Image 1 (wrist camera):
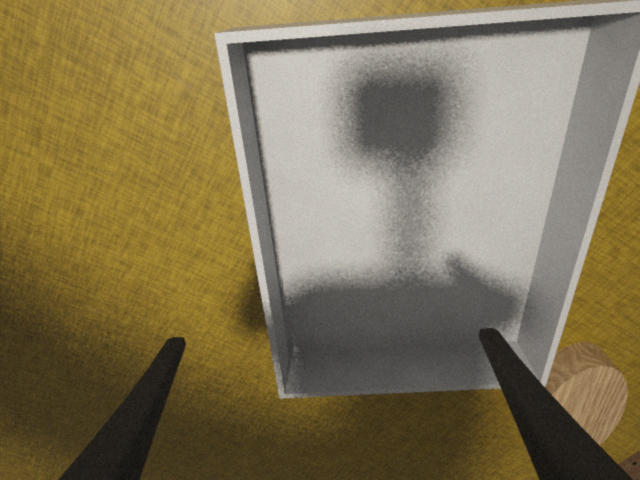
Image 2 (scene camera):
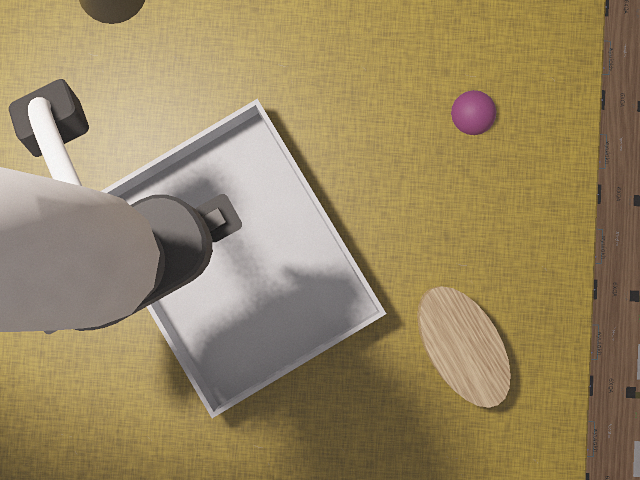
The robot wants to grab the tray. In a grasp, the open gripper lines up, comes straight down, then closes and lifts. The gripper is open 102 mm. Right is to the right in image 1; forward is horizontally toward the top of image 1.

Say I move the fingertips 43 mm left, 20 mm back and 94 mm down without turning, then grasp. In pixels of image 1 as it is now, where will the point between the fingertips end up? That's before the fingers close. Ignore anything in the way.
[252, 245]

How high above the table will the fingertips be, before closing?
24 mm

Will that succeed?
Yes
